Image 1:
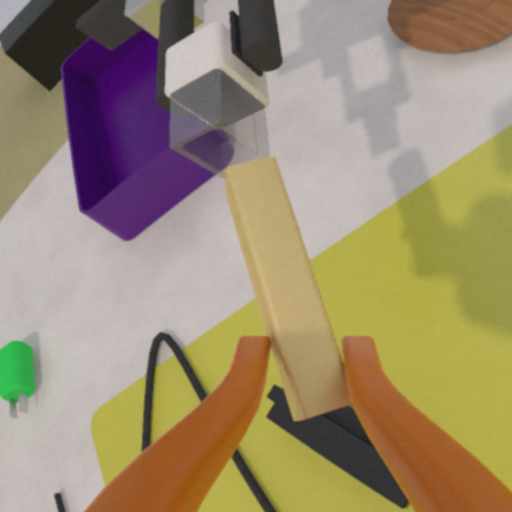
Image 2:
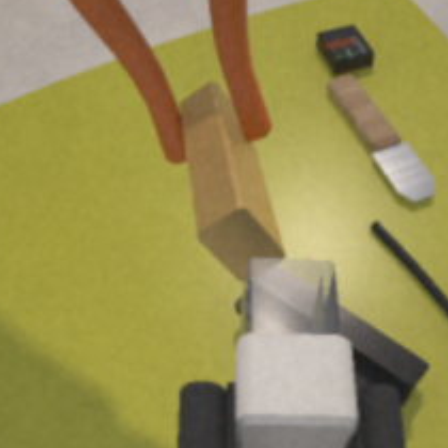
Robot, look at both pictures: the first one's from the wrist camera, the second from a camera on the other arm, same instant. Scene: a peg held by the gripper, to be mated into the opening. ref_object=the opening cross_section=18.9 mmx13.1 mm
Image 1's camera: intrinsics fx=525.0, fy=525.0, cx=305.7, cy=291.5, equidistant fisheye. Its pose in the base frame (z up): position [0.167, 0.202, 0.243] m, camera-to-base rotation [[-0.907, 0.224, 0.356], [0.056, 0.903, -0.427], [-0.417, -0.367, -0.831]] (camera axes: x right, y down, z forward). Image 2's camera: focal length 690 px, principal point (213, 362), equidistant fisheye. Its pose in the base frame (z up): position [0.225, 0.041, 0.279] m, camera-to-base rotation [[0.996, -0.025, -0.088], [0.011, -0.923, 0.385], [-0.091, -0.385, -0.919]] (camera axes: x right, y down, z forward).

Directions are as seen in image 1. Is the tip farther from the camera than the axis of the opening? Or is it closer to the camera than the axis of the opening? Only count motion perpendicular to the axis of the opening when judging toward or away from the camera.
Closer

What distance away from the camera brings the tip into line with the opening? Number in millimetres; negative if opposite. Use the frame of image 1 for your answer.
+5.5

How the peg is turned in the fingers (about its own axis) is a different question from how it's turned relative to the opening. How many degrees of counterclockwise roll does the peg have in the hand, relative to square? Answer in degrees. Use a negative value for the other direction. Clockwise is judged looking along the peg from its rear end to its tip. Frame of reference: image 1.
-7

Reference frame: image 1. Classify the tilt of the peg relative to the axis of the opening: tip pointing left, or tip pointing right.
Left

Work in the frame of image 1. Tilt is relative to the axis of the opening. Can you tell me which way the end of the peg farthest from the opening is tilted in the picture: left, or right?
Right

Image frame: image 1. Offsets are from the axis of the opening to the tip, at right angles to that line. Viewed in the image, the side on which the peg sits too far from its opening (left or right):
Right

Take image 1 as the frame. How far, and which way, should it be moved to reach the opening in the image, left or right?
6.9 mm left

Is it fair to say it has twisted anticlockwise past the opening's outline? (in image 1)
No

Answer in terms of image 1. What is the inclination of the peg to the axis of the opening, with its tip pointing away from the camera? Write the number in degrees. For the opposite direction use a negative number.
-3
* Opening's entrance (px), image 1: (221, 152)
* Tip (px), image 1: (249, 178)
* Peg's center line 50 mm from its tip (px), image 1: (310, 372)
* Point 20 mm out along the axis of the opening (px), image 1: (225, 218)
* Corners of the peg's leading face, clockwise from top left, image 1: (224, 167), (276, 155), (272, 188), (226, 200)
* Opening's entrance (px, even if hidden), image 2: (285, 294)
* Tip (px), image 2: (242, 246)
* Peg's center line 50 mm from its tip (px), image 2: (217, 130)
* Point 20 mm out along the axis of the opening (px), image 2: (281, 223)
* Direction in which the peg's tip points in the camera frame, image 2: [0.10, 0.76, -0.65]
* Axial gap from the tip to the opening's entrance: 12.1 mm
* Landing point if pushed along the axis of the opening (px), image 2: (242, 291)
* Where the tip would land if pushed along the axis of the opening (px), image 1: (246, 139)

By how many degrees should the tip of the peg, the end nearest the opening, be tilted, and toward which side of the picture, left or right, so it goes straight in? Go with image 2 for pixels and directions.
8° to the left

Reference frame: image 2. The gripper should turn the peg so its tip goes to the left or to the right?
So the tip goes to the left.

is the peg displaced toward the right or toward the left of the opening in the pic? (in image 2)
toward the left

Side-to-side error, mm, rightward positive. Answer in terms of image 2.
-8.7 mm
